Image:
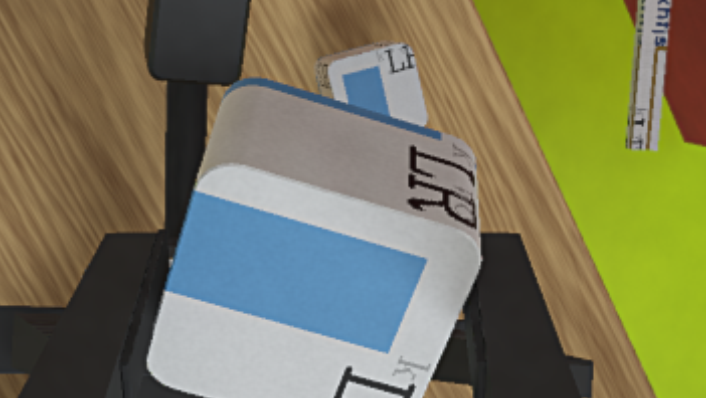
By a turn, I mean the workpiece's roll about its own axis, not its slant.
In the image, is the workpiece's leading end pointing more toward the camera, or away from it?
Away
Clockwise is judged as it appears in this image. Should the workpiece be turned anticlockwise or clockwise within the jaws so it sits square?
Anticlockwise
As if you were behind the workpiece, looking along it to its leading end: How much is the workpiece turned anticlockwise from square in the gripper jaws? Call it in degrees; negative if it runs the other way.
-18
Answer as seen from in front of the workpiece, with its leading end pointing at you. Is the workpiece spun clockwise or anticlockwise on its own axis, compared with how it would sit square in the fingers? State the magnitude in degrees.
18° anticlockwise
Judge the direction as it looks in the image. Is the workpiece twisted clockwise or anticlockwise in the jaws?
Clockwise
